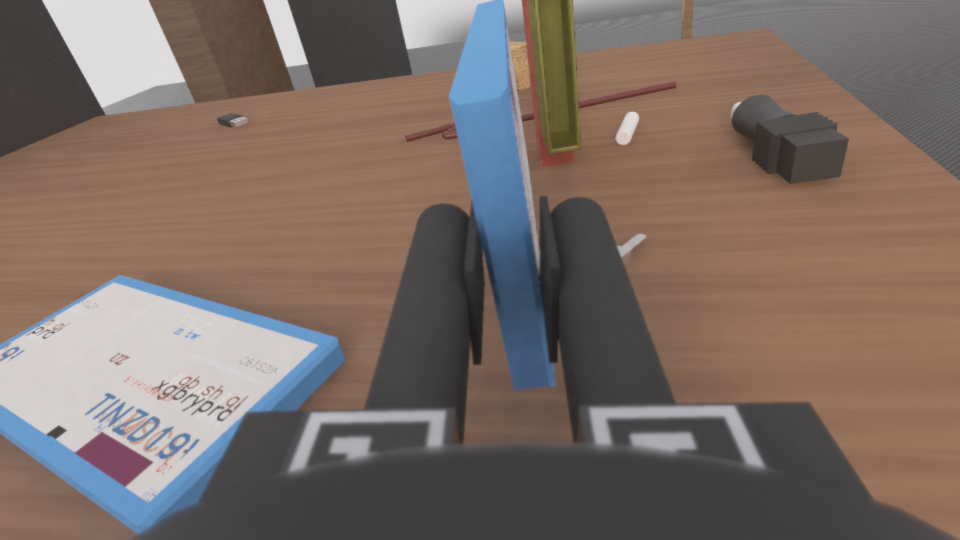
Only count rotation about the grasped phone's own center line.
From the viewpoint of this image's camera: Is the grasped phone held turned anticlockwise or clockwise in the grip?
Anticlockwise
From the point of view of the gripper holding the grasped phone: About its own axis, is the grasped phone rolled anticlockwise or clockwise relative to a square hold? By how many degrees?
7° anticlockwise
